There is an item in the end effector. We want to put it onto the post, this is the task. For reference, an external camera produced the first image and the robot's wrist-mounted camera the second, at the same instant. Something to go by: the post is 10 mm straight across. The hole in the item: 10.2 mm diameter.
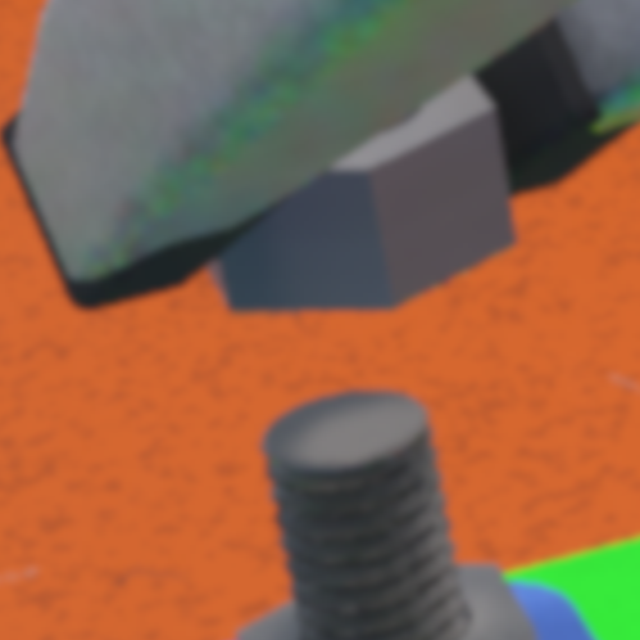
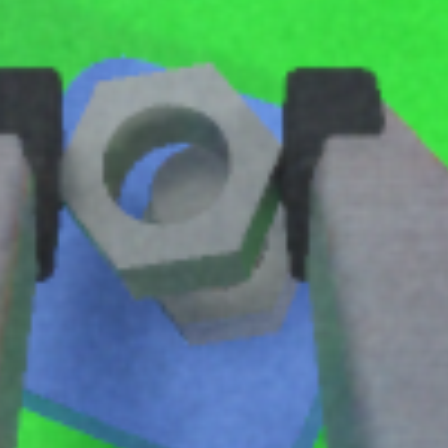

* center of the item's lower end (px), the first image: (357, 251)
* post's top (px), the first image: (344, 424)
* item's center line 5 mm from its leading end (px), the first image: (342, 170)
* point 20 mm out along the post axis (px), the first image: (282, 109)
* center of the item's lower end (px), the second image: (179, 200)
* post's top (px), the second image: (200, 192)
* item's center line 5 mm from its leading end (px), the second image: (171, 179)
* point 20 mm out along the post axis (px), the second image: (172, 106)
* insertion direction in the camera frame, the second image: [0.12, 0.41, 0.91]
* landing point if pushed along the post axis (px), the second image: (197, 248)
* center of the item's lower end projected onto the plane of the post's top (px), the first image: (395, 451)

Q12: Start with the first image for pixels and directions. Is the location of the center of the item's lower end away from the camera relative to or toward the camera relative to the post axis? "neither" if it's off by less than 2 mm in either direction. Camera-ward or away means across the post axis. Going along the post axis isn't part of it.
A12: toward

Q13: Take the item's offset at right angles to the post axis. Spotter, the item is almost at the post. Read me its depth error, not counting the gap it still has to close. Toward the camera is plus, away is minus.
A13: +5 mm

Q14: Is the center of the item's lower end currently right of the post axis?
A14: yes

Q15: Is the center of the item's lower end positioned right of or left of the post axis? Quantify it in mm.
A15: right, 3 mm
